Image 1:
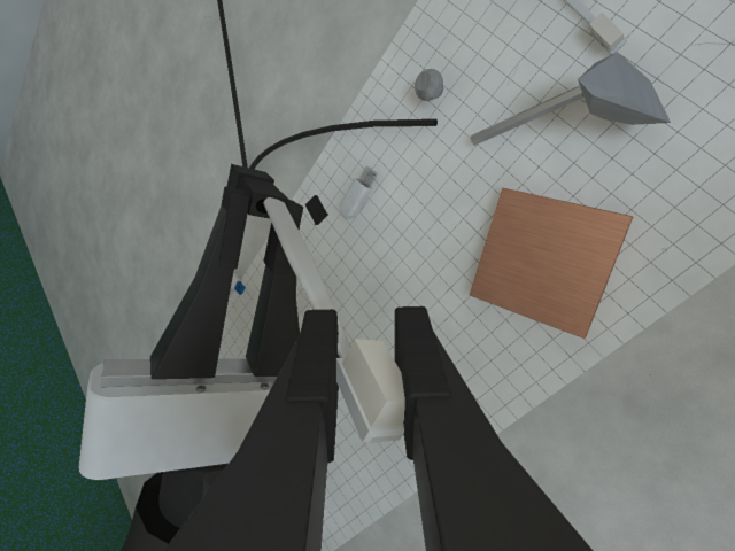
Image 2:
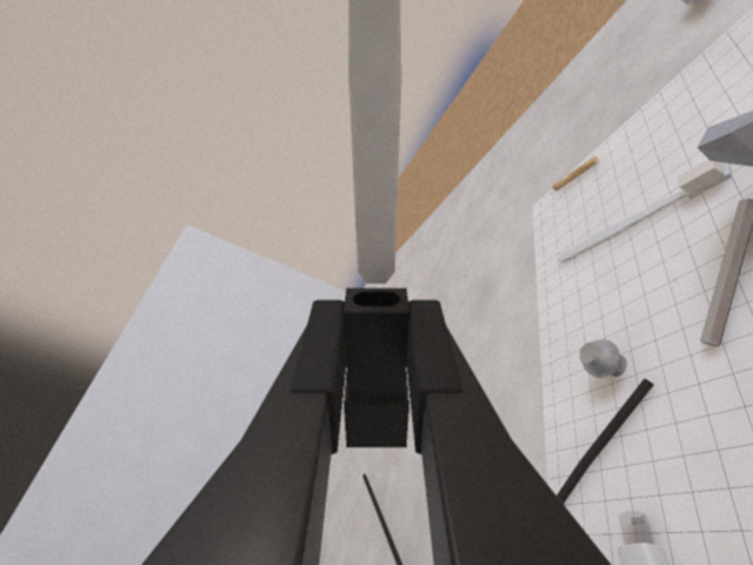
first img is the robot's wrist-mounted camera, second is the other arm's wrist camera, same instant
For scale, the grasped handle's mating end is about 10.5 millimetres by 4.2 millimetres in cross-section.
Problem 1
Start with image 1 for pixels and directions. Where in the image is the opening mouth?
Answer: (269, 207)
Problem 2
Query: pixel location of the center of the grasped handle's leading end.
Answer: (272, 200)
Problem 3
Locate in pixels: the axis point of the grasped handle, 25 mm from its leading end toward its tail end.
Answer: (284, 225)
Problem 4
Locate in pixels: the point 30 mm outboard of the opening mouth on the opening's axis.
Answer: (285, 227)
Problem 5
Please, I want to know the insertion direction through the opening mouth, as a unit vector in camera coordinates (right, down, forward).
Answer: [-0.43, -0.42, 0.80]
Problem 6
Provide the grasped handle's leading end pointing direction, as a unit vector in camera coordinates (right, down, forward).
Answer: [-0.37, -0.56, 0.74]
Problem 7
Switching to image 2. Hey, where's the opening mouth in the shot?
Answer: (376, 298)
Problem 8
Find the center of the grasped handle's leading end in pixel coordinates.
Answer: (376, 280)
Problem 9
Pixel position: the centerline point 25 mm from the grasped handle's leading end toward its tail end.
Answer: (375, 206)
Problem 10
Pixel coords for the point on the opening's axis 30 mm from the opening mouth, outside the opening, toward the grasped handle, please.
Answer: (376, 198)
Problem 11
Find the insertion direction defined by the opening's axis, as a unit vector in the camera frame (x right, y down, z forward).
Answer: [0.00, 0.83, 0.56]
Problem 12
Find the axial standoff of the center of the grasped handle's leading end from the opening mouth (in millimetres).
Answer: 3.2
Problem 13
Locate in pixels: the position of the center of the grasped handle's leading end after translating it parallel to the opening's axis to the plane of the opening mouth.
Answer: (376, 290)
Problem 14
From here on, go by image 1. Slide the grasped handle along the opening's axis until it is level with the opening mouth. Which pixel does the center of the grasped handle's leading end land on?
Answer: (271, 198)
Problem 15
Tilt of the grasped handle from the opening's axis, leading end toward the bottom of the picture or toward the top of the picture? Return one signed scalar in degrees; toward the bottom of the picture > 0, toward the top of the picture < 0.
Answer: -9
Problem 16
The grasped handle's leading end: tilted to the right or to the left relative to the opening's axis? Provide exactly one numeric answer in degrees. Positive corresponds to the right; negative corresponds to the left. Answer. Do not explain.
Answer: +3
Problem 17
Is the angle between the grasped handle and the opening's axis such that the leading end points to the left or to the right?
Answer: right
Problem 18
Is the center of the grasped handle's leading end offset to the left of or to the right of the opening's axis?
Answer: right
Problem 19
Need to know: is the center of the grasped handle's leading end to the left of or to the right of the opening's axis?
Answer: right
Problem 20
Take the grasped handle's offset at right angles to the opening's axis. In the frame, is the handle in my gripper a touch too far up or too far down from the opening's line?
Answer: up
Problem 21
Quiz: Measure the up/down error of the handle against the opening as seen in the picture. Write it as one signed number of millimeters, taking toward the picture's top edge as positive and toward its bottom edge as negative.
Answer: +4.1 mm
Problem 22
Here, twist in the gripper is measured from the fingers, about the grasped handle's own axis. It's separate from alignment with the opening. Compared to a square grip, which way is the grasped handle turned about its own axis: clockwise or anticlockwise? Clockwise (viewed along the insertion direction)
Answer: clockwise
